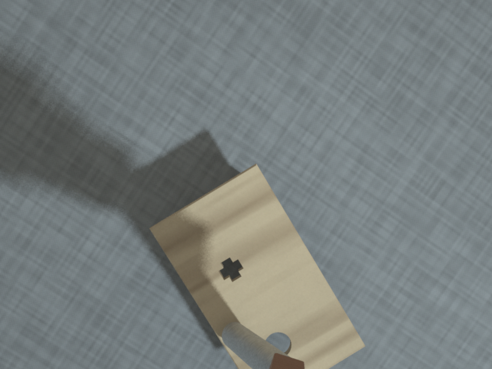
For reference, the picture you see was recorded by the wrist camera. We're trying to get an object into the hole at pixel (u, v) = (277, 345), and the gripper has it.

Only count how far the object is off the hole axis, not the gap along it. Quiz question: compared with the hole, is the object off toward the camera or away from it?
Toward it

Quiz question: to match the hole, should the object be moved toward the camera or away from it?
Away from it

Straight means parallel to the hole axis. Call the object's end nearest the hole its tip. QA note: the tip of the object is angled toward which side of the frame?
Left

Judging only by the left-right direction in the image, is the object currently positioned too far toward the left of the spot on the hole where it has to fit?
Yes

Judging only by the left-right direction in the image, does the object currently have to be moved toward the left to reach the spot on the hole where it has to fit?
No

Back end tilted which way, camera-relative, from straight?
Toward the camera.

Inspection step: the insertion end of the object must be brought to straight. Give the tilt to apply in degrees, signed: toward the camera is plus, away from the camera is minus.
5°
